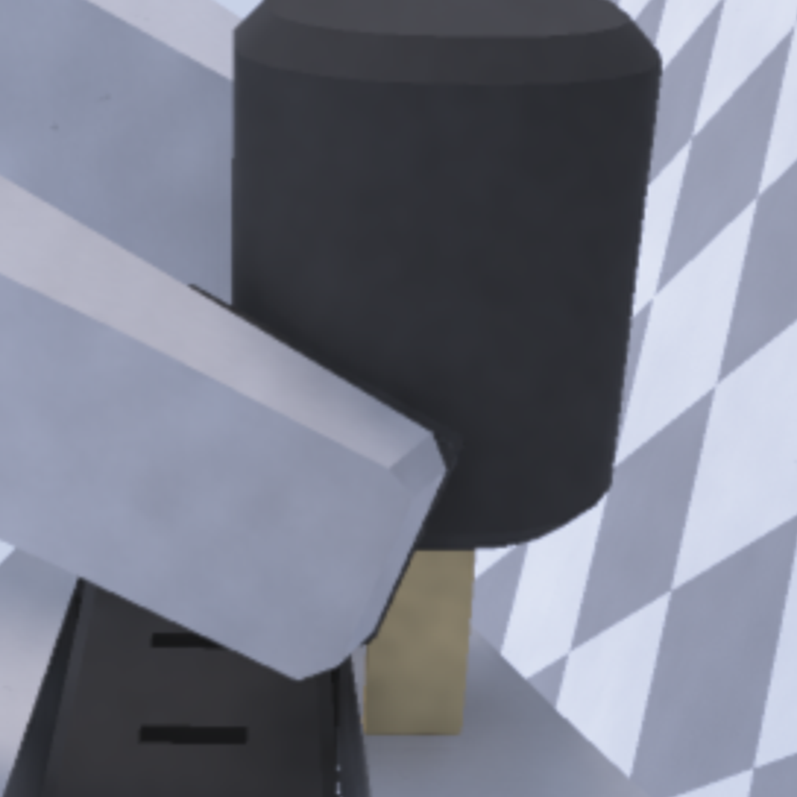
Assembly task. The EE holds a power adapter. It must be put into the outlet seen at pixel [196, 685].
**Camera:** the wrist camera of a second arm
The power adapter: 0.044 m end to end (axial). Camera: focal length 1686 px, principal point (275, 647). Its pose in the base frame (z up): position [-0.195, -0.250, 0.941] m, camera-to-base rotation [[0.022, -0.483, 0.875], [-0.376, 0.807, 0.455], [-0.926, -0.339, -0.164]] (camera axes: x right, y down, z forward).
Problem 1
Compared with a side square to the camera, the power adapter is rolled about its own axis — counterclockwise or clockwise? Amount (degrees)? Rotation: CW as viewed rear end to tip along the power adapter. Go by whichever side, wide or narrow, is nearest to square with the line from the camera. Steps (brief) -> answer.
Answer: Across its tip, its midline runs from (356, 683) to (448, 683)
Square to the camera, that would run from (356, 680) to (449, 686)
So it's rolled about 7° counterclockwise
=> 7 degrees counterclockwise
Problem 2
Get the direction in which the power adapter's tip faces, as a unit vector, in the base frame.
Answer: [0.00, 0.93, -0.36]
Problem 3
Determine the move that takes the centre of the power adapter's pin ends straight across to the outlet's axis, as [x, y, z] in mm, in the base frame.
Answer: [-0.3, 5.1, 13.1]
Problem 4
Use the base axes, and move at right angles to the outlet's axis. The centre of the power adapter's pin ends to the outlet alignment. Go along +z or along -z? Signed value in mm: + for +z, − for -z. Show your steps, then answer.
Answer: Move right ≈ -14.0 mm, along [0.00, -0.36, -0.93]
Move farther from the camera ≈ -0.4 mm, along [1.00, 0.00, 0.00]
z: -14.0 × -0.93 + -0.4 × 0.0 = 13.0 mm
=> 13.0
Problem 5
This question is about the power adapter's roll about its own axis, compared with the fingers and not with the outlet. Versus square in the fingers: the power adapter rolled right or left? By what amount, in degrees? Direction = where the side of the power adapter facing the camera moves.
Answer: 29 degrees right
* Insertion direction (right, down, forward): [-0.02, 0.88, 0.48]
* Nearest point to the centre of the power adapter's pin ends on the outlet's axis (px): (196, 680)
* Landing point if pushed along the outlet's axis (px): (402, 688)
